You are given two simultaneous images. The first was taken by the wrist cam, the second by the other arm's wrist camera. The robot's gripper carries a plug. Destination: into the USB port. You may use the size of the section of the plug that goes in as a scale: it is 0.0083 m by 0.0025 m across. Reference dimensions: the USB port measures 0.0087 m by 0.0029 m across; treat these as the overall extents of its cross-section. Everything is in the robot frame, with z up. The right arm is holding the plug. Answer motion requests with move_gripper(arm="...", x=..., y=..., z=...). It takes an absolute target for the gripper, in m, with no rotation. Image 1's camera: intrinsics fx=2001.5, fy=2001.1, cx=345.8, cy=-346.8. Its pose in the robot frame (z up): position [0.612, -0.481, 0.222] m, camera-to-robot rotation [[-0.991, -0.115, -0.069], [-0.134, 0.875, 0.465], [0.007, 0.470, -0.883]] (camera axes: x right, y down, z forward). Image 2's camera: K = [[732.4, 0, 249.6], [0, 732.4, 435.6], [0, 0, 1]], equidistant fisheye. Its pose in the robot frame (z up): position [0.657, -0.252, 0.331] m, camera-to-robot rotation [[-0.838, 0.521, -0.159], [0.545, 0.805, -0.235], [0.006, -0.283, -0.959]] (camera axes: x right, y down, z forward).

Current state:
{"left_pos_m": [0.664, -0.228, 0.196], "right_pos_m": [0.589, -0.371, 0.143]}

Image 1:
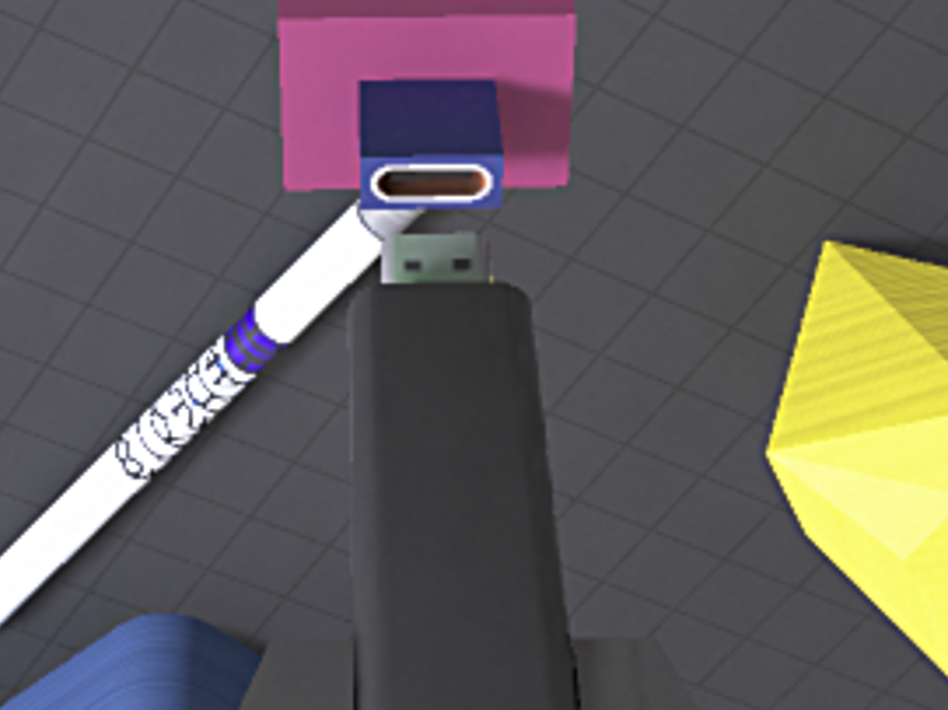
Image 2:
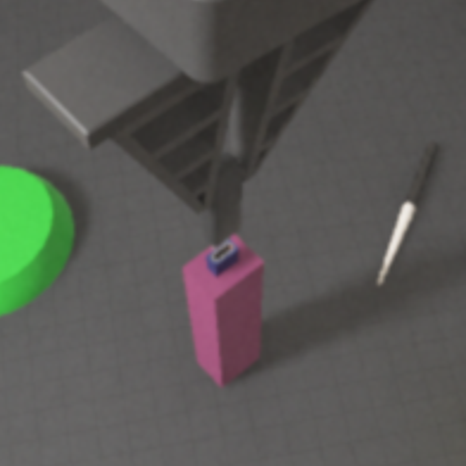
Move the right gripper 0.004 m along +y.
move_gripper(arm="right", x=0.589, y=-0.367, z=0.143)
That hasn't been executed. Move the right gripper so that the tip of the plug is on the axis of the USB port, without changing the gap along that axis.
move_gripper(arm="right", x=0.589, y=-0.371, z=0.143)
